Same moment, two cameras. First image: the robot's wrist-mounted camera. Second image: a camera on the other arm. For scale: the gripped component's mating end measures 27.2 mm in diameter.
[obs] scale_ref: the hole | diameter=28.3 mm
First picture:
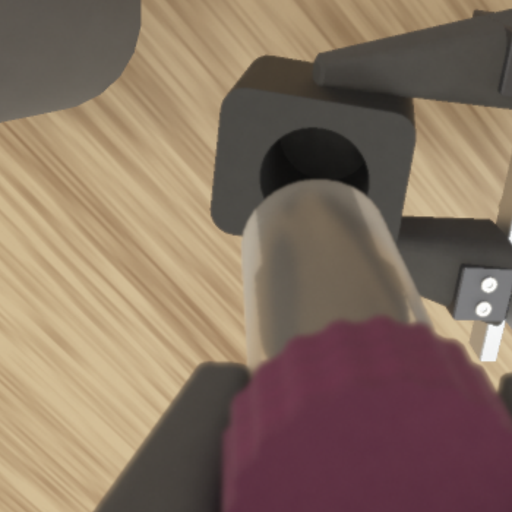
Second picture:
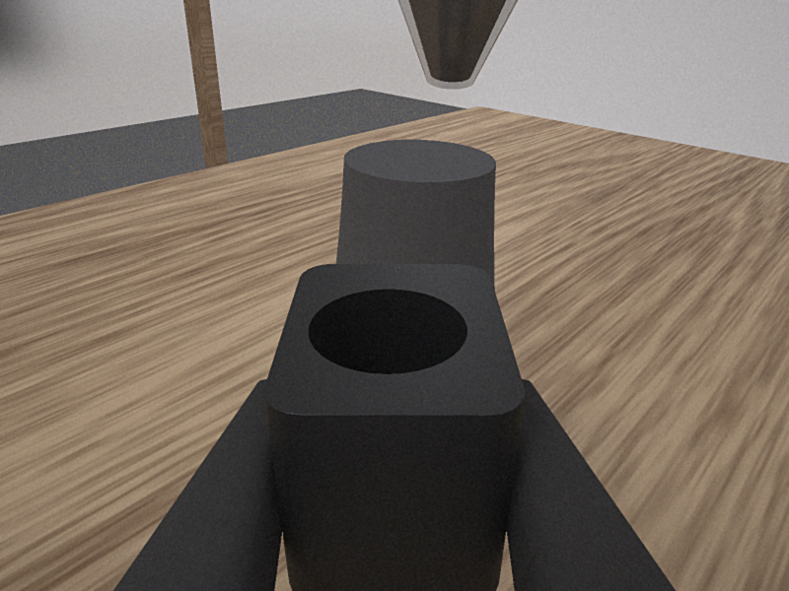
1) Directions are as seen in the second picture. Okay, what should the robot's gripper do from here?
Tilt the gripped component's rear end 10° away from the camera, pivoting on its tip. Shift the gripped component 9.2 mm left. Then push it straight in.
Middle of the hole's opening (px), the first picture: (314, 180)
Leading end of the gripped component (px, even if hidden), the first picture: (304, 203)
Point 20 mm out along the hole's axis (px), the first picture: (307, 207)
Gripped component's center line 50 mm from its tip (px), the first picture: (332, 314)
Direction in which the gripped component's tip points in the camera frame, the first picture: [-0.18, -0.38, 0.91]
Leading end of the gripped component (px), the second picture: (450, 80)
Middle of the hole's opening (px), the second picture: (387, 326)
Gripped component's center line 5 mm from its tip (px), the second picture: (453, 44)
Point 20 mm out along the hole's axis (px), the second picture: (387, 222)
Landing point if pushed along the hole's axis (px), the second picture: (439, 327)
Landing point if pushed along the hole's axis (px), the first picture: (319, 147)
